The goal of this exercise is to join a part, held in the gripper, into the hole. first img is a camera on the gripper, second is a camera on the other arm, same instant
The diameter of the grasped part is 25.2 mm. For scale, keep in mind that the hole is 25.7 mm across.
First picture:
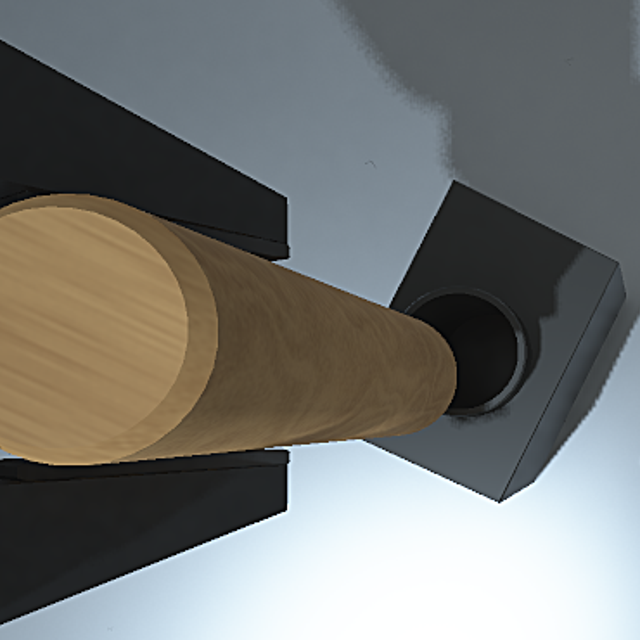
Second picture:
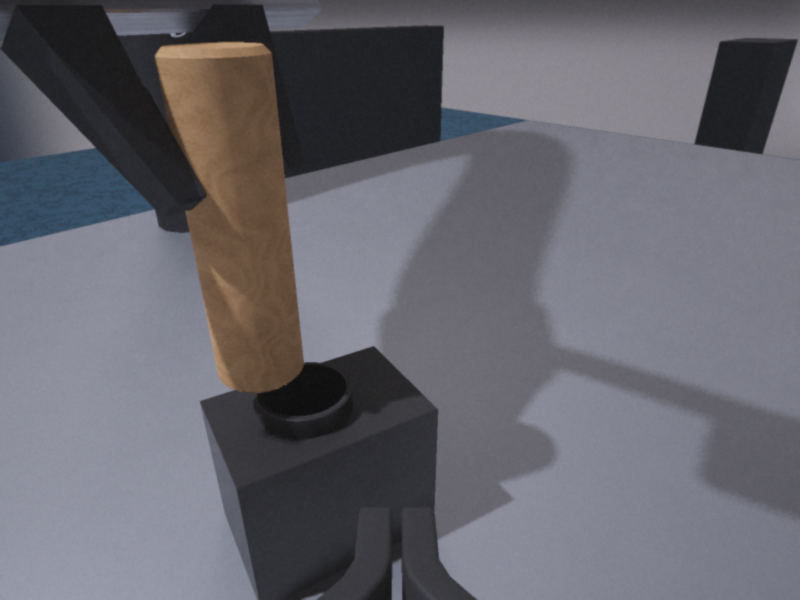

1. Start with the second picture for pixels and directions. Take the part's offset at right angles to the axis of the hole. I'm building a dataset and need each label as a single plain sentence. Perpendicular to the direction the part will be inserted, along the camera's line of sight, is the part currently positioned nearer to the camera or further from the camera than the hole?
It is positioned further from the camera.
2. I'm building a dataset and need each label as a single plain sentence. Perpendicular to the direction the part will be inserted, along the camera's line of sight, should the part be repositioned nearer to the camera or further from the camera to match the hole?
It should be repositioned nearer to the camera.
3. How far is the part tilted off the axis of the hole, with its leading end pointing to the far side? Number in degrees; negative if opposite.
0
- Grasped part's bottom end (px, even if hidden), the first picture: (397, 375)
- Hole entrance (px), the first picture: (458, 351)
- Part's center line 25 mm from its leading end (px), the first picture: (348, 368)
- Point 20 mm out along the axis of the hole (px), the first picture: (431, 342)
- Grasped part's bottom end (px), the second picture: (262, 370)
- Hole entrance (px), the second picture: (304, 388)
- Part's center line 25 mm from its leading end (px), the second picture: (251, 297)
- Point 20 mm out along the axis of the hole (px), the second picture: (298, 332)
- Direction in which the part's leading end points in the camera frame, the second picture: [0.01, 0.88, 0.48]
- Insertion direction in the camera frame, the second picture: [0.01, 0.88, 0.48]
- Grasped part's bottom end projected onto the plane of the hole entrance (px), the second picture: (264, 385)
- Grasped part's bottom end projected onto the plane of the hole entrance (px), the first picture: (406, 377)
